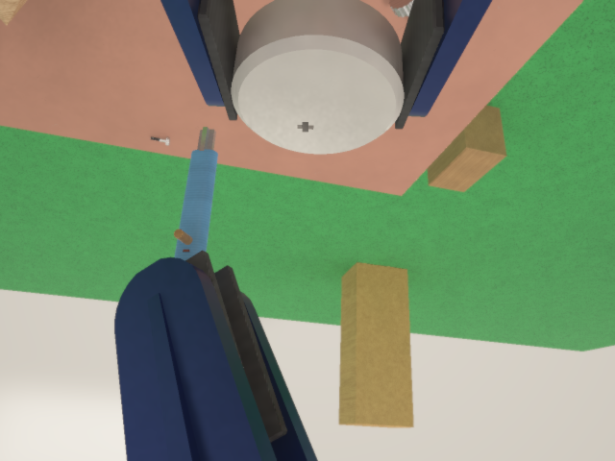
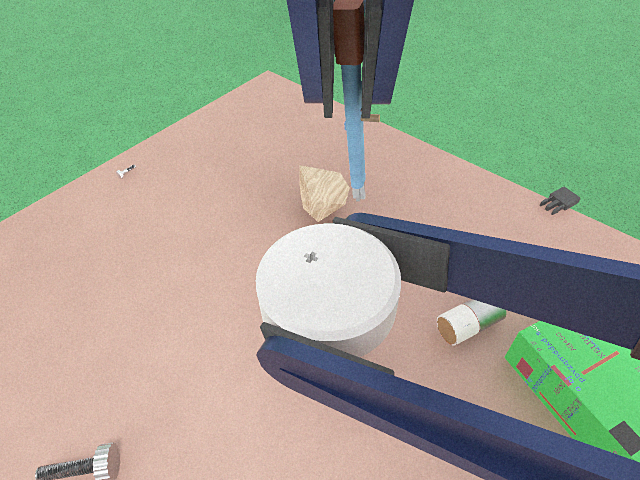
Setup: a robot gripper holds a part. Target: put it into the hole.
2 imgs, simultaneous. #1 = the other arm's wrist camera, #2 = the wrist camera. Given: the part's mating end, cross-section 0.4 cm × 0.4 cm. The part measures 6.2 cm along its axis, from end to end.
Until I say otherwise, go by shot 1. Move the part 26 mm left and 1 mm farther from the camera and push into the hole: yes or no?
No. That move goes the wrong way. Swing the part's rear end 6° closer to the camera, pivoting on its leading end. Twist it 11° clockwise, as seen from its rear end. Shift the part 26 mm right and 1 mm farther from the camera. Then guide it straight in.

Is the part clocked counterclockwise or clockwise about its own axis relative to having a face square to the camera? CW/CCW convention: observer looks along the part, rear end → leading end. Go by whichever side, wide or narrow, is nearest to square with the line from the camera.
counterclockwise

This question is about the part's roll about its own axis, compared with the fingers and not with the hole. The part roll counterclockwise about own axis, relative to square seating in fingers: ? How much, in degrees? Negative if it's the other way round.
-13

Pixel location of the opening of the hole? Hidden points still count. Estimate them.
[305, 127]

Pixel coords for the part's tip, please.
[208, 130]

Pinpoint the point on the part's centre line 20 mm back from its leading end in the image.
[198, 201]

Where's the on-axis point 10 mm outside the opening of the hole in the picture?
[303, 157]

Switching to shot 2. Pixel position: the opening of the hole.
[311, 257]

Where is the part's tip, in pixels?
[359, 197]

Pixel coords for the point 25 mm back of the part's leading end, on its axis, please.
[355, 134]

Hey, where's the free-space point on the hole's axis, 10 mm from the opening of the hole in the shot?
[309, 236]

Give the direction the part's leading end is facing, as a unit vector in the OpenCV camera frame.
[0.10, 0.69, 0.72]

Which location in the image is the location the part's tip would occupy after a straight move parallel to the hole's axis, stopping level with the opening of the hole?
[358, 211]

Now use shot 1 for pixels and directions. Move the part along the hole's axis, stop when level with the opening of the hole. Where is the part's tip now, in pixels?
[211, 110]
